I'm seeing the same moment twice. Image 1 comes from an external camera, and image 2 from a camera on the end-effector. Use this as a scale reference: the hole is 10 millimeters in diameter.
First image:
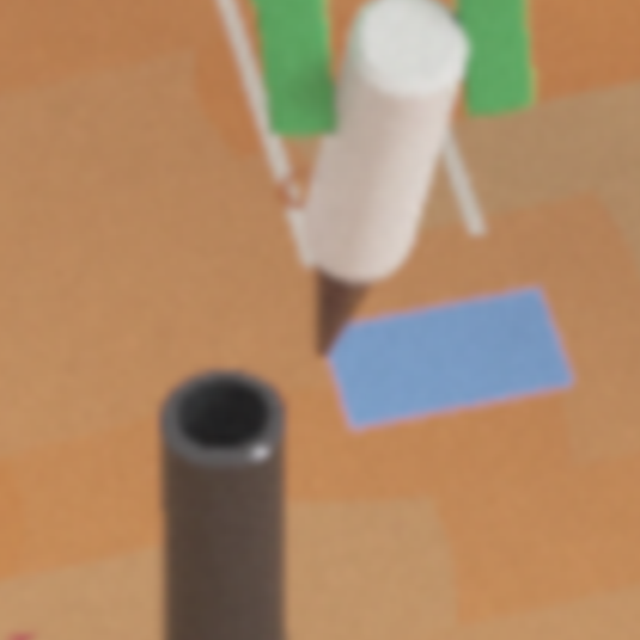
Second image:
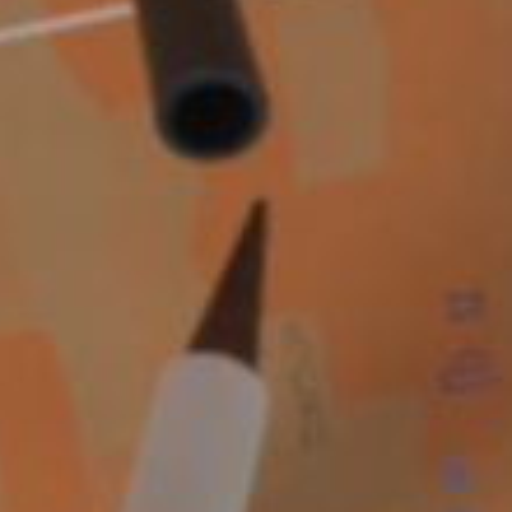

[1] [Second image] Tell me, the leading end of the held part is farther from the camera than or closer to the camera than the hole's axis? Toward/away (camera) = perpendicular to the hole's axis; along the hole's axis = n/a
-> Farther
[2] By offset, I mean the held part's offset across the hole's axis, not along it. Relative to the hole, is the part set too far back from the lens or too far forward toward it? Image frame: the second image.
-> Too far back from the lens, 11.8 mm.
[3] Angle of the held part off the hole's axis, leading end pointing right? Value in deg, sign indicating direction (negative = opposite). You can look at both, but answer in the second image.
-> 19
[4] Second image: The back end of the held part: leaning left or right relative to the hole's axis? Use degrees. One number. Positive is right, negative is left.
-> -19
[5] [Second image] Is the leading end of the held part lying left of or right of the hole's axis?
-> Right
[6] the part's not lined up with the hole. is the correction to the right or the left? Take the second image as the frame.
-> to the left
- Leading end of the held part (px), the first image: (323, 350)
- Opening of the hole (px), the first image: (223, 414)
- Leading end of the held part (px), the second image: (261, 203)
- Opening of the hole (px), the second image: (212, 117)
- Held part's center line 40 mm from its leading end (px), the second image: (193, 471)
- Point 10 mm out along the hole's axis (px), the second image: (225, 168)
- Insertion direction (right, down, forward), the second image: [0.03, -0.53, 0.85]
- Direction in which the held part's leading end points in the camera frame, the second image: [0.33, -0.60, 0.73]
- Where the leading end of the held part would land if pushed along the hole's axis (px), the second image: (257, 189)
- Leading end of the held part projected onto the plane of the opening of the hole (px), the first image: (323, 369)
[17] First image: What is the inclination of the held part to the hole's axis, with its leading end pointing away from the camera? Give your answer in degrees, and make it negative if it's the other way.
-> 18
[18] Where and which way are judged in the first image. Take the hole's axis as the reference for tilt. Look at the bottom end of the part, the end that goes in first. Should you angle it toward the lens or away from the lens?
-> toward
